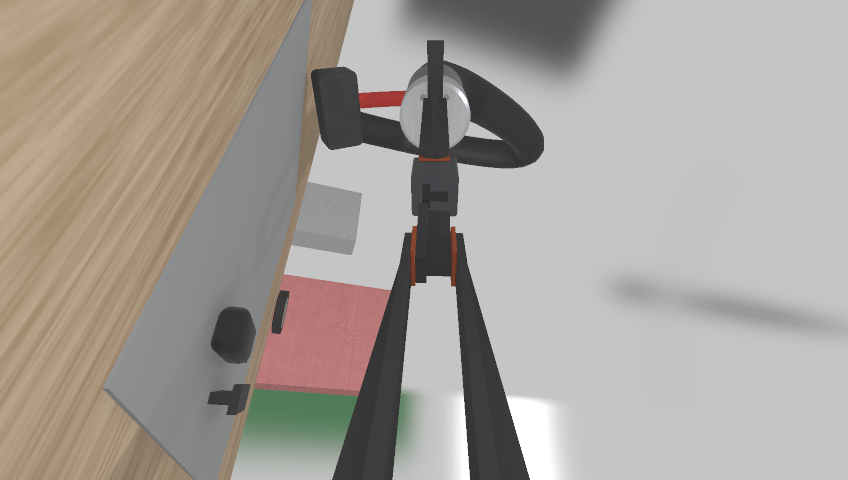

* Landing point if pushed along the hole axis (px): (434, 187)

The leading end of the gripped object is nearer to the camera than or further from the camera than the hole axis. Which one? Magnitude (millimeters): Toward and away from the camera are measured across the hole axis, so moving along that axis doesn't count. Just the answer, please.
Nearer, 5.3 mm

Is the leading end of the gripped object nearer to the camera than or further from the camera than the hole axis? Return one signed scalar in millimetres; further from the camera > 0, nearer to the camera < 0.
-5.3

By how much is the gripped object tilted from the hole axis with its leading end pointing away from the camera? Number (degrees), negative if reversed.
-8

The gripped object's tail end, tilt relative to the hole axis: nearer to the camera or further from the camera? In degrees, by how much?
Further, 8 deg
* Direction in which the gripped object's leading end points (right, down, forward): [0.03, -0.68, 0.74]

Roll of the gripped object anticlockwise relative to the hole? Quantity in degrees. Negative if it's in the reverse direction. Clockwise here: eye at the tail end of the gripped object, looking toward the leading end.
0

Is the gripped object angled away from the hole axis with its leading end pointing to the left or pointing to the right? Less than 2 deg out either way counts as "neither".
neither
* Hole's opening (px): (434, 196)
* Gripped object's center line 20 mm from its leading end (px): (433, 245)
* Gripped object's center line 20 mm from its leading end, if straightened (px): (433, 240)
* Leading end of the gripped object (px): (434, 215)
